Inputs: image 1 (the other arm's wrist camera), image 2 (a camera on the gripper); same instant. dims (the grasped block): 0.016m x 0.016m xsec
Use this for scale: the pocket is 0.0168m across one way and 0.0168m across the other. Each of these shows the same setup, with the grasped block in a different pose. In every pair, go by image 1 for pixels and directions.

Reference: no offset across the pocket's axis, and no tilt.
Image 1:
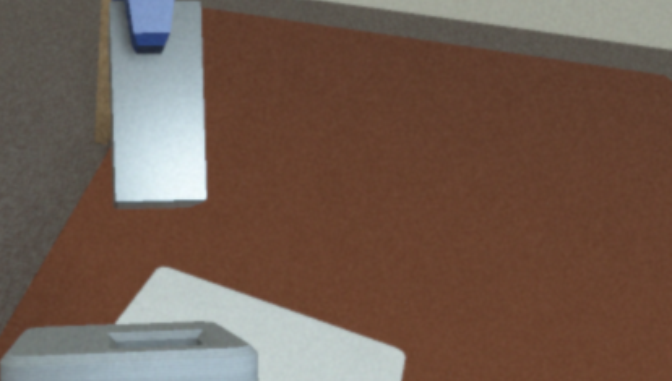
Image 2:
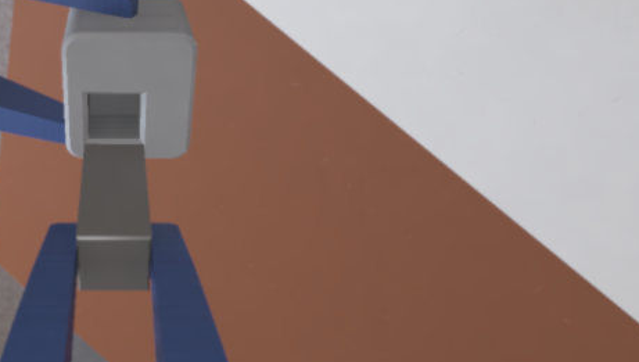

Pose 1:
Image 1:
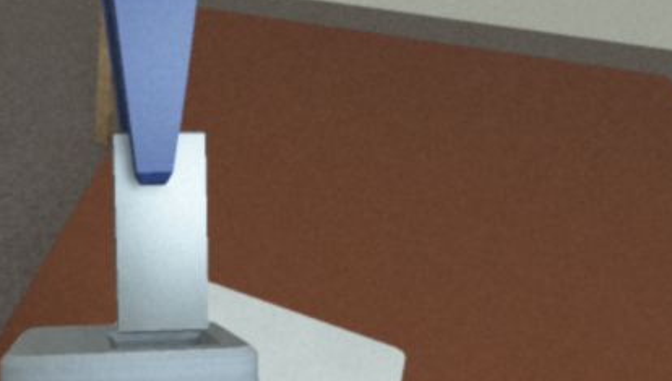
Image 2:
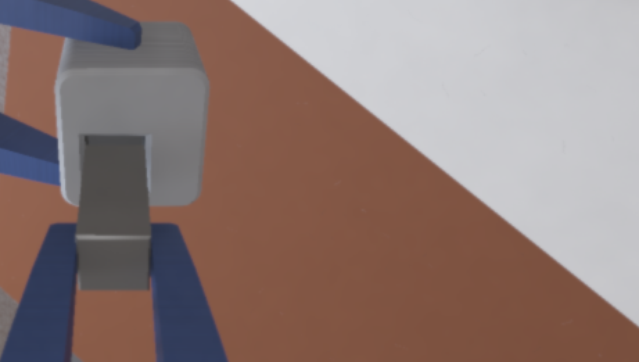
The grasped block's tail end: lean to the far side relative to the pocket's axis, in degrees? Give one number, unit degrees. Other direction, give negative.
-1
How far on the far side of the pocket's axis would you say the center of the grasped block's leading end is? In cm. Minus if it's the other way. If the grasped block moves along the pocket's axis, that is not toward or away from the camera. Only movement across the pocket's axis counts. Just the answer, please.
0.0
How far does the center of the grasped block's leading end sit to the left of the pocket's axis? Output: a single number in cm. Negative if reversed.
0.0
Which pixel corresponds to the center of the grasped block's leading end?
(159, 326)
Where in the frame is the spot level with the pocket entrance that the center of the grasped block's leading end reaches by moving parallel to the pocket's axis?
(159, 338)

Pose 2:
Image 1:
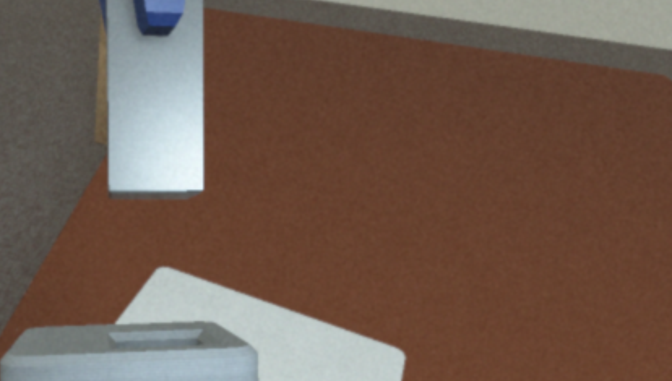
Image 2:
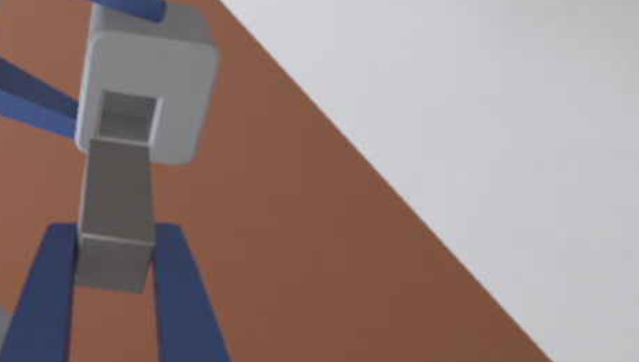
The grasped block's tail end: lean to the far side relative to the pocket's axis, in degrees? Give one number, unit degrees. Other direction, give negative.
0
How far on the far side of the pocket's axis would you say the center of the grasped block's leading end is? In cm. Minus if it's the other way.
-0.4
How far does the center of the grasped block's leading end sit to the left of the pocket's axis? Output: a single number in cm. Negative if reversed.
+0.1
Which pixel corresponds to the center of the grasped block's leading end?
(152, 196)
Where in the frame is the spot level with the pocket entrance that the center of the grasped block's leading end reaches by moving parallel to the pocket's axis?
(156, 341)

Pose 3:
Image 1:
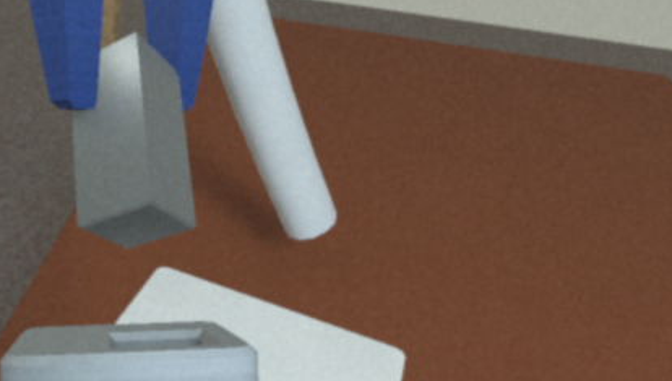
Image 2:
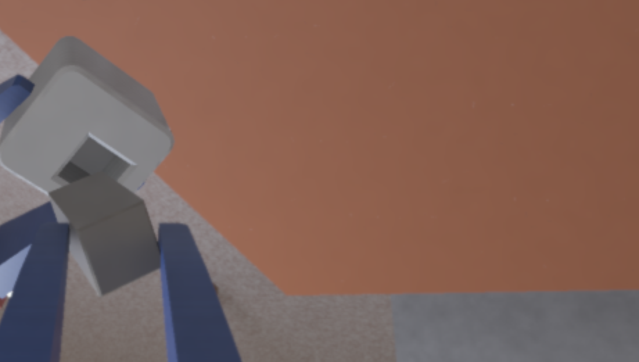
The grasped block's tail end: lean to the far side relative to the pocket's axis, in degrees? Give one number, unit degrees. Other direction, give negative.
+21
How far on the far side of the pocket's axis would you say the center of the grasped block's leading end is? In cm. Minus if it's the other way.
-0.3
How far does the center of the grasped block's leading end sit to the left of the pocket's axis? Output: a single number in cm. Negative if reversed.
+0.4
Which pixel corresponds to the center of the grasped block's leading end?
(138, 228)
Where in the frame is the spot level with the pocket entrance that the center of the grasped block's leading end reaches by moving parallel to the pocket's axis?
(141, 340)

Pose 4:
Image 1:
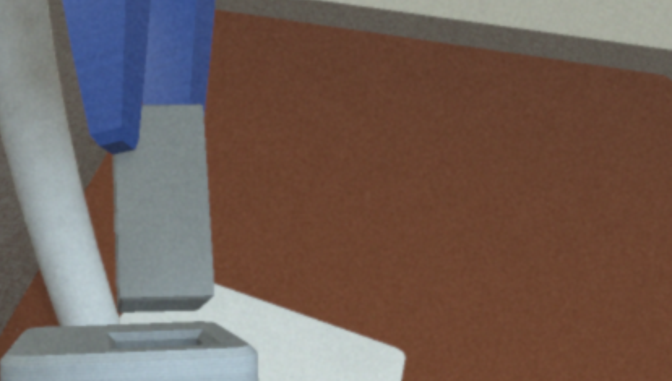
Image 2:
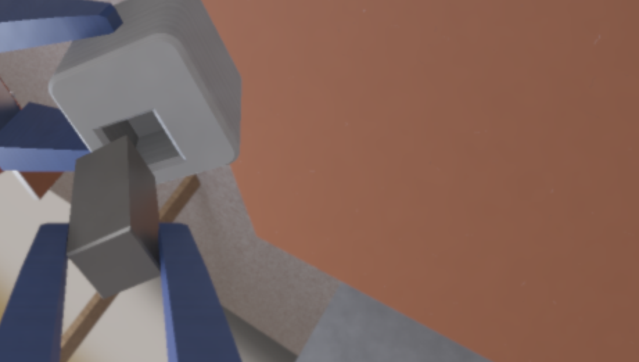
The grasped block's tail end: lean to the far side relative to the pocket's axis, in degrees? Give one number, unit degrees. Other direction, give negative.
+14
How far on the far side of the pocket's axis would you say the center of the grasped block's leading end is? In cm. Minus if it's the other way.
-0.6
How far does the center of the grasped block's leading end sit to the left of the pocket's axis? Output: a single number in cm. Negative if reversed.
-0.1
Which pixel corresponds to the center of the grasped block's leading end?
(162, 306)
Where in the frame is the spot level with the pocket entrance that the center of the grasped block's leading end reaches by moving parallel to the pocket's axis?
(163, 343)

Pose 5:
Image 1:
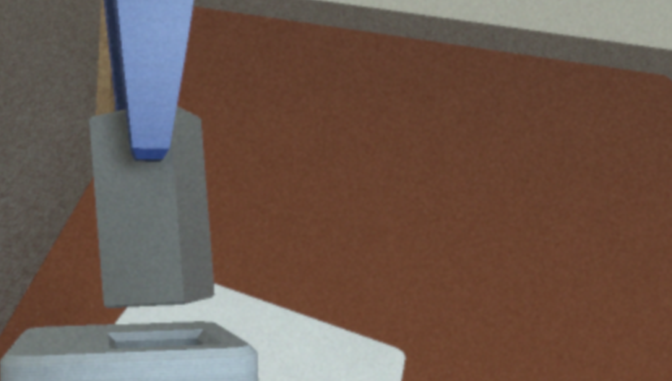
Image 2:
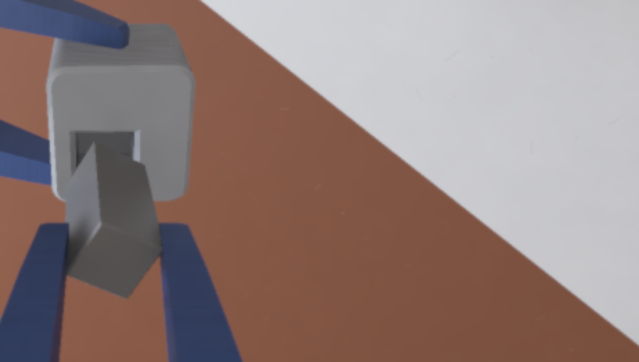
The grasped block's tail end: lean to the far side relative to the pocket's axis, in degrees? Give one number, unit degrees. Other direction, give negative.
+2
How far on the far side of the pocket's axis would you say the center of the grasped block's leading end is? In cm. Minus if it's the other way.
0.0
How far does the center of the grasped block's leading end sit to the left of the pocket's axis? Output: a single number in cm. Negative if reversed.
0.0
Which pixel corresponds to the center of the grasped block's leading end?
(161, 302)
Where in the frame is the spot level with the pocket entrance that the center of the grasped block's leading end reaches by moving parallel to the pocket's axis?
(162, 338)
